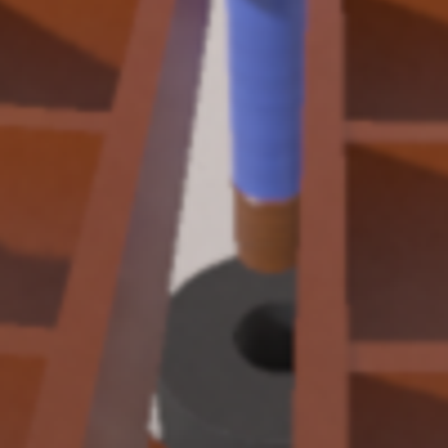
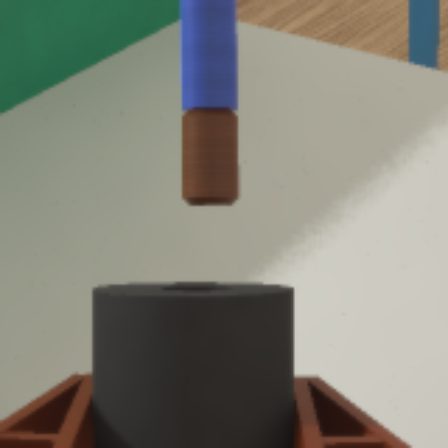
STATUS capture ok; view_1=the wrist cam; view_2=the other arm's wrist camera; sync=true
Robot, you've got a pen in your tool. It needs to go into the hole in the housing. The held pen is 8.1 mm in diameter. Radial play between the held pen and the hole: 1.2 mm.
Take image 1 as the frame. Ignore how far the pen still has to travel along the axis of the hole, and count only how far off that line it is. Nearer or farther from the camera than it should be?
farther
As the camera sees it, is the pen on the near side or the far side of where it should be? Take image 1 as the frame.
the far side
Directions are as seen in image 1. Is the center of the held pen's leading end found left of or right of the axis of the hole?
Left
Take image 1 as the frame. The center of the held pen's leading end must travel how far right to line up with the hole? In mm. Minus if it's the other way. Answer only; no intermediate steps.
1.0
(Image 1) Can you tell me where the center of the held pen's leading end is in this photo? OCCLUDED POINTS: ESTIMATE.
(272, 250)
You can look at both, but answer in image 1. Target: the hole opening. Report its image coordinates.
(281, 337)
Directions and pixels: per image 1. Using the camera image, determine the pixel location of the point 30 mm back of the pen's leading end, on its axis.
(268, 61)
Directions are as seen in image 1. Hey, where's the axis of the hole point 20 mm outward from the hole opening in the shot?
(282, 229)
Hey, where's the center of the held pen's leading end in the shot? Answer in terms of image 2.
(210, 205)
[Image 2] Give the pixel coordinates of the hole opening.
(198, 288)
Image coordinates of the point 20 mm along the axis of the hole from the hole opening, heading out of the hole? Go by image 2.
(197, 142)
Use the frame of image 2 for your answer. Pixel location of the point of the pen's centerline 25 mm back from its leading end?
(209, 29)
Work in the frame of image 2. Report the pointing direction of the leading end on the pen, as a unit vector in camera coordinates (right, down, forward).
[0.01, 0.99, -0.15]
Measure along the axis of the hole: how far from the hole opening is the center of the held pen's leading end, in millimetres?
11.4 mm
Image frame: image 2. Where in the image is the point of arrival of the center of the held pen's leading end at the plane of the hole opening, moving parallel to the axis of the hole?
(210, 286)
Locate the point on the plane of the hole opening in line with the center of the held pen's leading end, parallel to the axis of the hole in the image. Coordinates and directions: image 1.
(272, 310)
